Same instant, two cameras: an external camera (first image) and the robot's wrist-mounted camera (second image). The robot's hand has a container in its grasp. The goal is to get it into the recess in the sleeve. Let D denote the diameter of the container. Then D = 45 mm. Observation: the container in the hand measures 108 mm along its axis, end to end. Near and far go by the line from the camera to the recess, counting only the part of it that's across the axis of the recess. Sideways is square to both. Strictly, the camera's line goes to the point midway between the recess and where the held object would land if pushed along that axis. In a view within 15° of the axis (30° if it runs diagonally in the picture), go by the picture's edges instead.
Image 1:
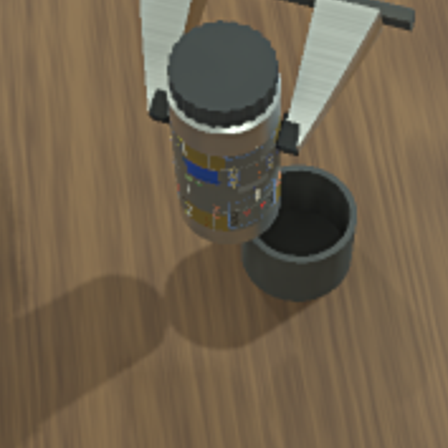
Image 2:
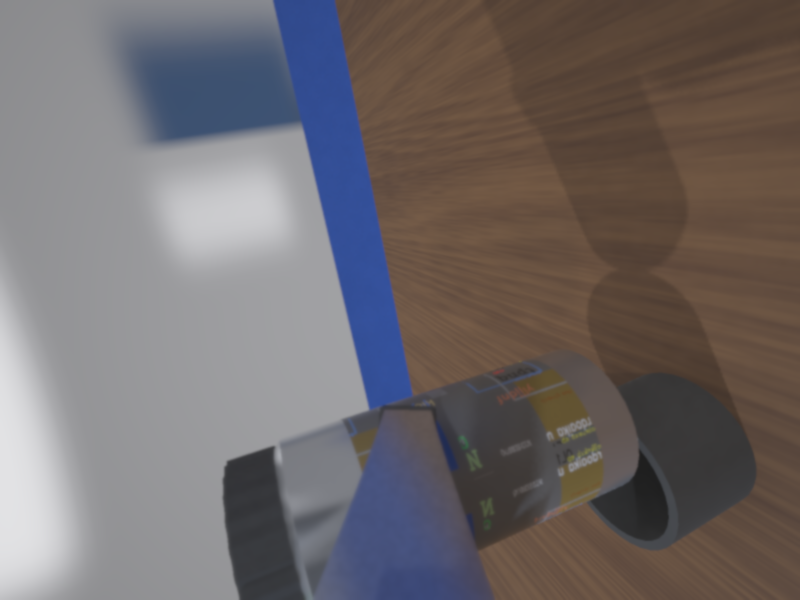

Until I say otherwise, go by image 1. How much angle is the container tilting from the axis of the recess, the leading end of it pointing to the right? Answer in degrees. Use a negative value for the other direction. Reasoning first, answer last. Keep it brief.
Leading end at (229, 202)
50 mm back along its center line: (226, 143)
If it were straight, that would be at (229, 139)
The difference has a component of 2.8 px to the left
At about 2.4 px/mm, that's 2.8 / 2.4 = 1.2 mm
Its rear end leans asin(1.2 / 50) = 1° that way, so its leading end points to the right
=> 1
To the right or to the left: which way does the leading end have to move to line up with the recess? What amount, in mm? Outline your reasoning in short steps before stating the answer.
Leading end at (229, 202), recess at (299, 212)
Gap along the axis ≈ 11.8 mm
Pushed straight in, it lands at (229, 215)
Its miss has a component of 70.3 px to the left
Scale that way ≈ 2.21 px/mm
Offset = 70.3 / 2.21 = 31.8 mm
=> 31.8 mm right
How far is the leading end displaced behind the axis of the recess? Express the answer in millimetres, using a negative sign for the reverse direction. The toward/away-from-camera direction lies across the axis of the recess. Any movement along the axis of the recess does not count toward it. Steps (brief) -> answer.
Image 1: leading end at (229, 202), recess at (299, 212)
Image 2: leading end at (585, 414), recess at (609, 474)
Let g be the gap along the axis, d the offset away from image 1's camera, and s the offset to the right in image 1
s ≈ -31.8 mm
In image 1 it looks 2.3 mm out along the axis: 0.52 g + 0.85 d + 0.04 s = 2.3
In image 2 it looks -4.4 mm out along the axis: 0.84 g - 0.27 d + 0.48 s = -4.4
Solving: g = 11.9 mm, d = -3.1 mm
=> -3.1
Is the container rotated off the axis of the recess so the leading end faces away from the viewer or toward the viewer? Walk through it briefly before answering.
Leading end at (229, 202)
50 mm back along its center line: (226, 143)
If it were straight, that would be at (229, 139)
The difference has a component of 4.4 px toward the viewer
At about 1.97 px/mm, that's 4.4 / 1.97 = 2.2 mm
Its rear end leans asin(2.2 / 50) = 3° that way, so its leading end points away from the viewer
=> away
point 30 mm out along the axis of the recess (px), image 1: (302, 177)
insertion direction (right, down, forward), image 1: [-0.07, 0.52, 0.85]
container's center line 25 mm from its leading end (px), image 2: (520, 438)
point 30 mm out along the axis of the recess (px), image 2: (543, 509)
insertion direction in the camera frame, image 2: [0.91, -0.27, 0.31]
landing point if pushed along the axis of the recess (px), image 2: (612, 401)
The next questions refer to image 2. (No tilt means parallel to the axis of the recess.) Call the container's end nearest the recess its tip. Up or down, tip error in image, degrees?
Down 3°
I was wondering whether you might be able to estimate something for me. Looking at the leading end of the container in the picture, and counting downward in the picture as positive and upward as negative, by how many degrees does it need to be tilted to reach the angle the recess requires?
-3°
